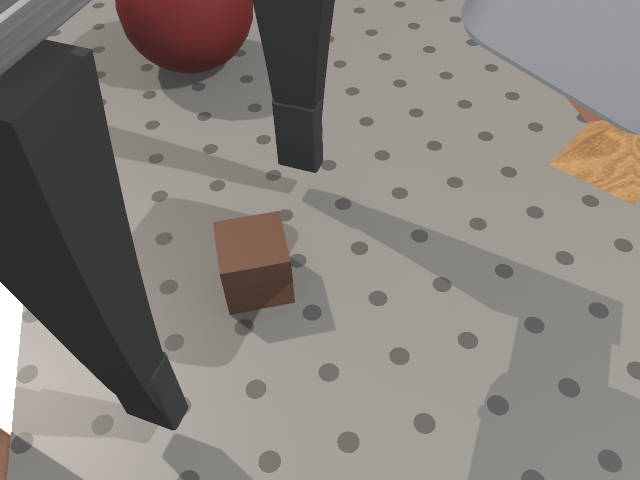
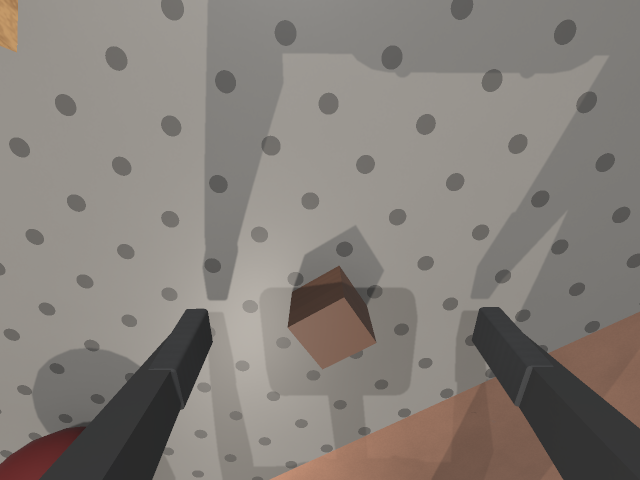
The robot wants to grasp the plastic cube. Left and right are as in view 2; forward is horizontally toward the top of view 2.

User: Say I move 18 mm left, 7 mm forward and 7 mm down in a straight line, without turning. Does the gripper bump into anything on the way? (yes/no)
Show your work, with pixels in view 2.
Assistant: Path of the gripper's tip: (343, 325) to (294, 296)
Height above the table: 13 mm to 5 mm
Nothing is in the way.
Answer: no
